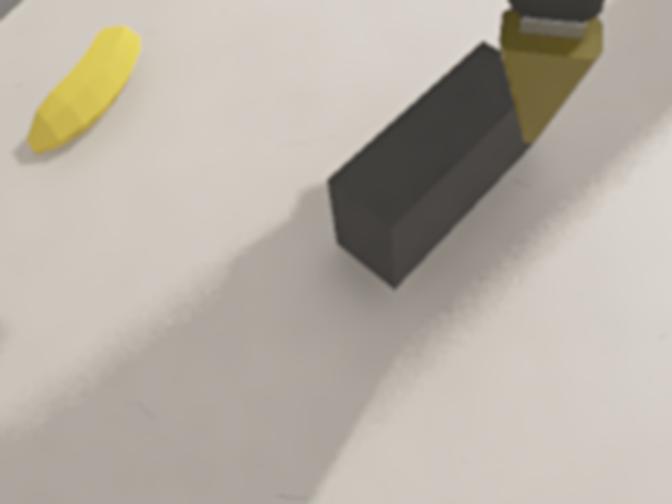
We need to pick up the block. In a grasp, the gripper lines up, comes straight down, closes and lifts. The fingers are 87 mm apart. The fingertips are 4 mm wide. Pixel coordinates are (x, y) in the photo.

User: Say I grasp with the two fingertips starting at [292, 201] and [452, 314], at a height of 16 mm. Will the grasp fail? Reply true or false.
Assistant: false
